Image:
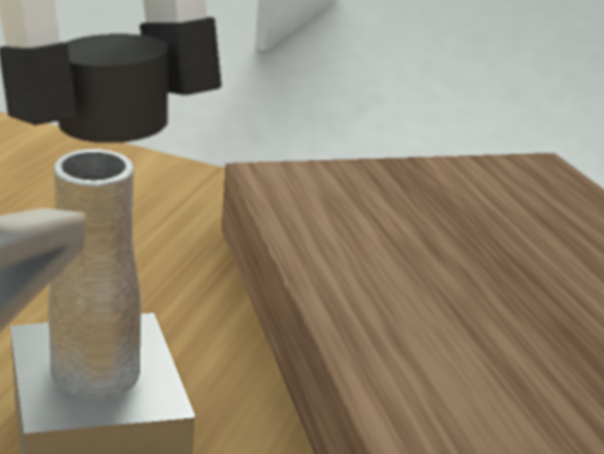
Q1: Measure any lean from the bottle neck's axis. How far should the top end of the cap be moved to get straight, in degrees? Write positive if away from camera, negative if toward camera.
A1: -2°
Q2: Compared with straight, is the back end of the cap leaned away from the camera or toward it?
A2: Away from the camera
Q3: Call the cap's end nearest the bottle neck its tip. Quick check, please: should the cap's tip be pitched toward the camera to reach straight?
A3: No
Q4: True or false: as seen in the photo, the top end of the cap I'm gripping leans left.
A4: True
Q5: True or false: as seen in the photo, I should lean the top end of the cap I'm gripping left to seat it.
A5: False
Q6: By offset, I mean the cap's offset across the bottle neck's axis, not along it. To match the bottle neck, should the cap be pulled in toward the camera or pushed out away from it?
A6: Pushed out
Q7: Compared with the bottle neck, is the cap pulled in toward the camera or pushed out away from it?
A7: Pulled in
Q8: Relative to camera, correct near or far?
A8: Far
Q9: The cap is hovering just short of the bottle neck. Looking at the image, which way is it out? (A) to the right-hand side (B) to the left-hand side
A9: A
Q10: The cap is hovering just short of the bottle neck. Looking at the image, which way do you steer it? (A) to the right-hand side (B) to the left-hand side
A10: B
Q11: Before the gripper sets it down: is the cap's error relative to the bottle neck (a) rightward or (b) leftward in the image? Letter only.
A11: a
